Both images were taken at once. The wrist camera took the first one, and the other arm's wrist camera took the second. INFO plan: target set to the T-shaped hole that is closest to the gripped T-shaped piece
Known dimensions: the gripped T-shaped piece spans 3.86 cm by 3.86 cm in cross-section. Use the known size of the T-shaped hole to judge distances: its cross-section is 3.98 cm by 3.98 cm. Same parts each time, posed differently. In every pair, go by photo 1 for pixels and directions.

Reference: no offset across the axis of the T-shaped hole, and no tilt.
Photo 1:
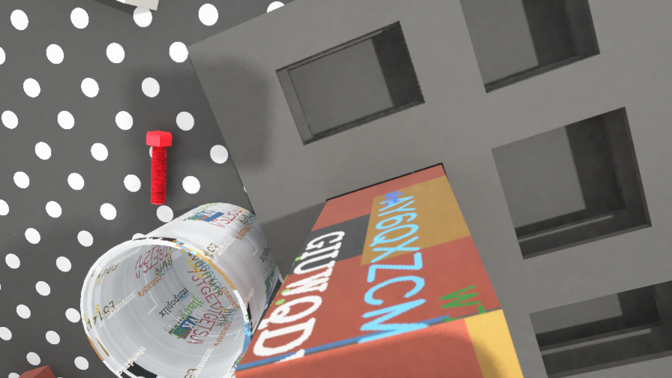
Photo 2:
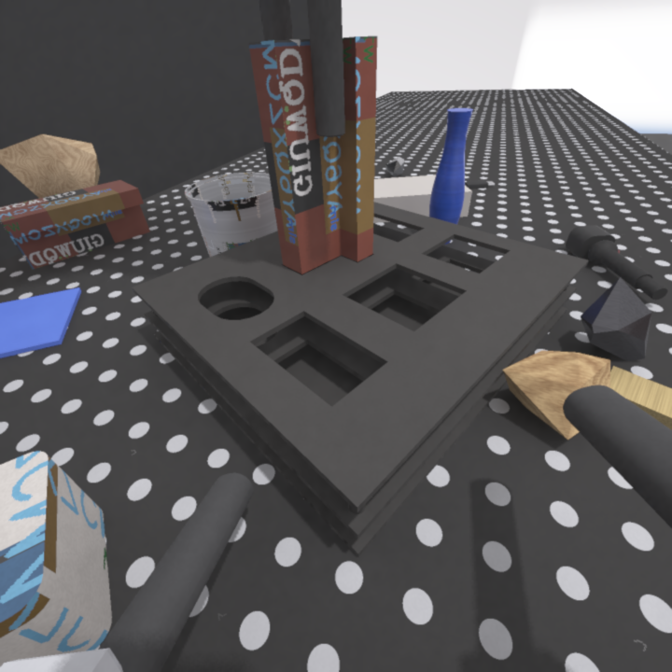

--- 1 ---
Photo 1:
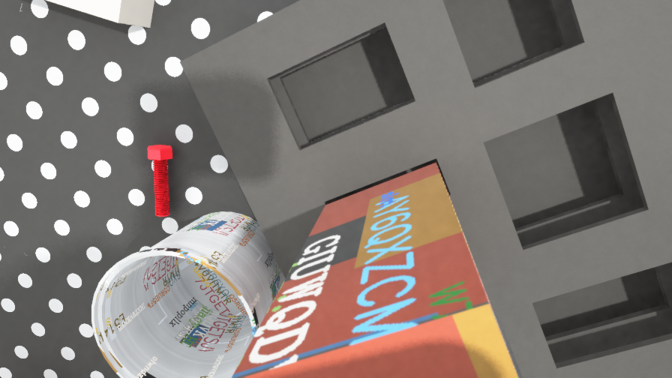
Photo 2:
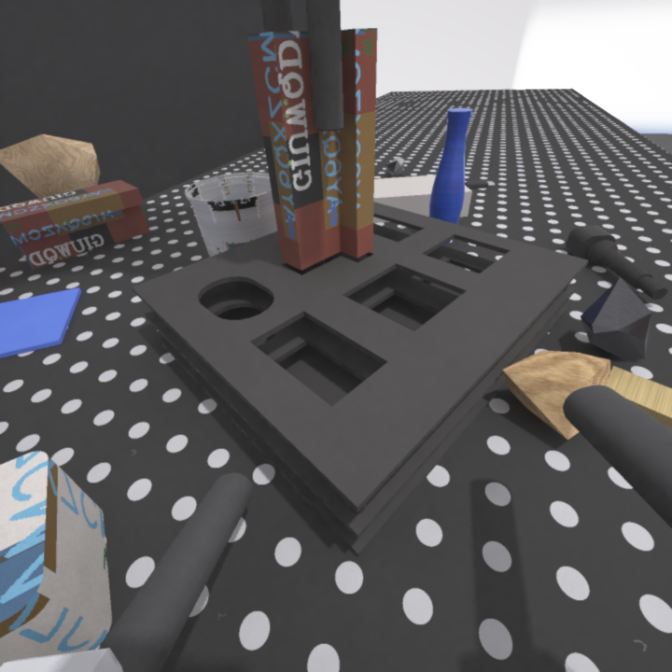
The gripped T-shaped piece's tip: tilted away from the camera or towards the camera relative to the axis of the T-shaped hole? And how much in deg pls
0°
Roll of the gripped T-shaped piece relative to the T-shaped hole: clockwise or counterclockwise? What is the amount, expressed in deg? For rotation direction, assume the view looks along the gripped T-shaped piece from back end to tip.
0°
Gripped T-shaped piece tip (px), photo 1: (401,236)

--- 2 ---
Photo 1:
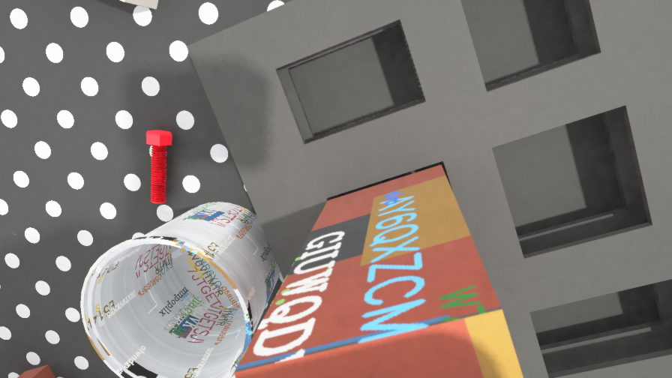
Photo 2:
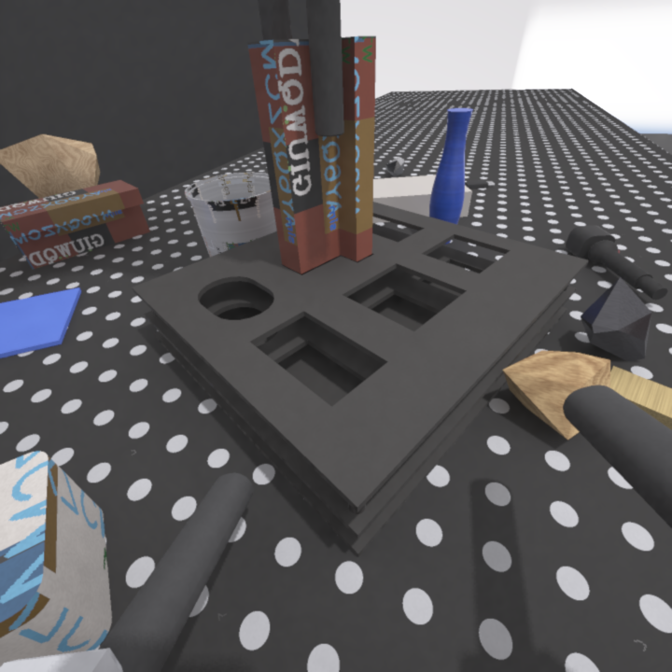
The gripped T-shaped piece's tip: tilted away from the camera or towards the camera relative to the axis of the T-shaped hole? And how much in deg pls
0°
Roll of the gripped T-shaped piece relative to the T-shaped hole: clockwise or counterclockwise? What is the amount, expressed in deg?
0°
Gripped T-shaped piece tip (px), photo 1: (401,236)

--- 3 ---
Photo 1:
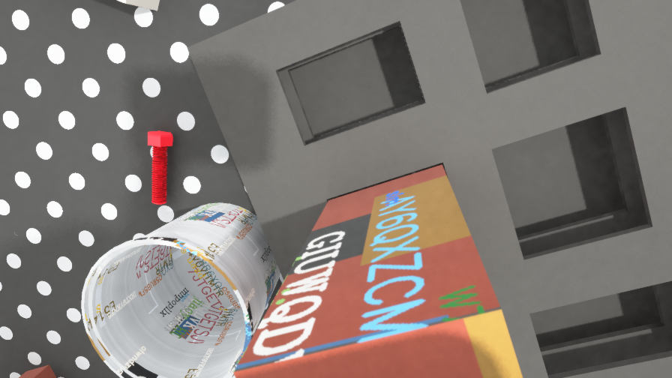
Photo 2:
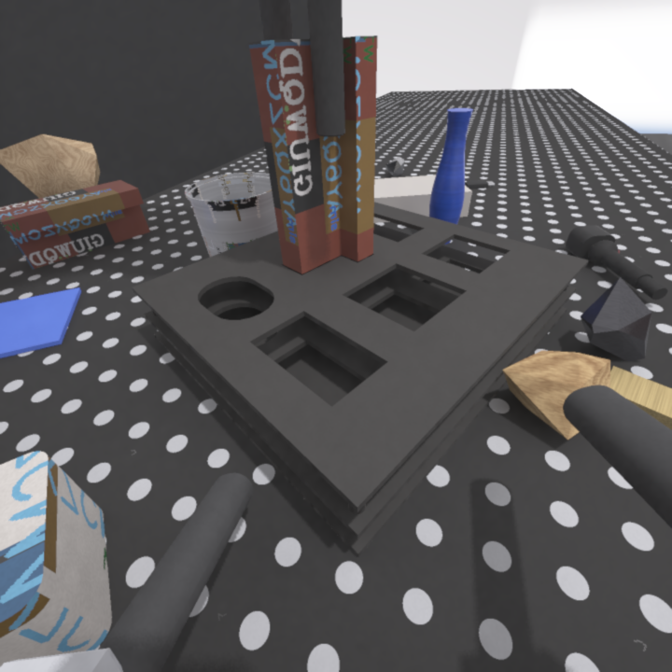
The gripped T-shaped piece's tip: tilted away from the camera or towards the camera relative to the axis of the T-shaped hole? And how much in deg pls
0°
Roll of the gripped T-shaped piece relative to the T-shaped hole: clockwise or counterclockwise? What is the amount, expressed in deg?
0°
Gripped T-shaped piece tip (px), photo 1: (402,236)

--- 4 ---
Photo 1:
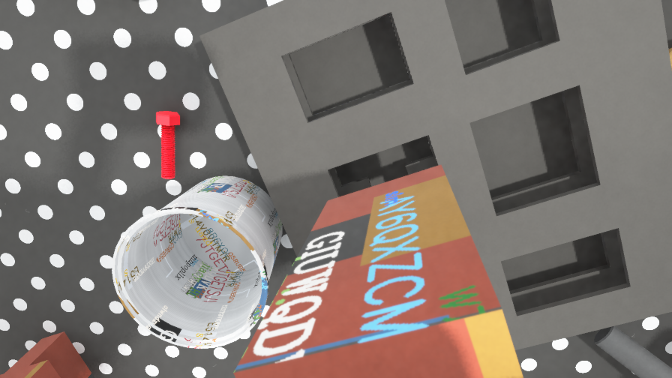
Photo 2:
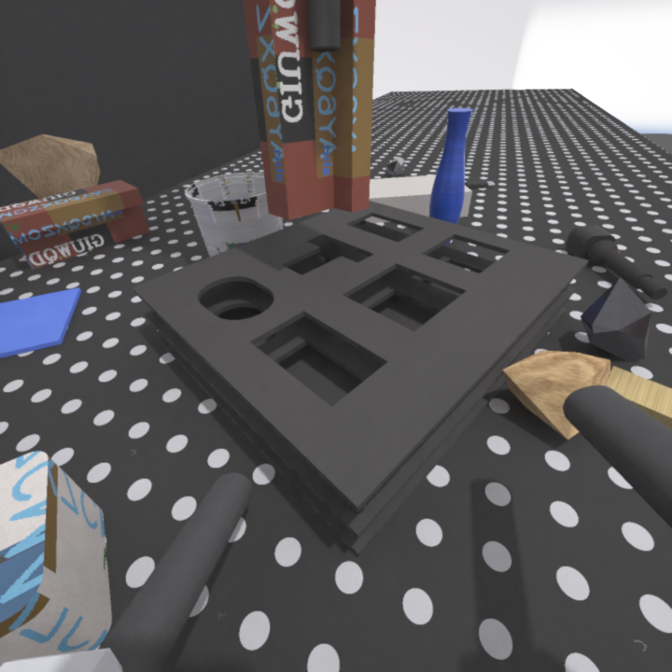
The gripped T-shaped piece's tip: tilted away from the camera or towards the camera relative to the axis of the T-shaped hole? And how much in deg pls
4° away
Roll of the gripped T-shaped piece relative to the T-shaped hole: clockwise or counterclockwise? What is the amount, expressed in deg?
0°
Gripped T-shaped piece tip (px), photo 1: (401,236)
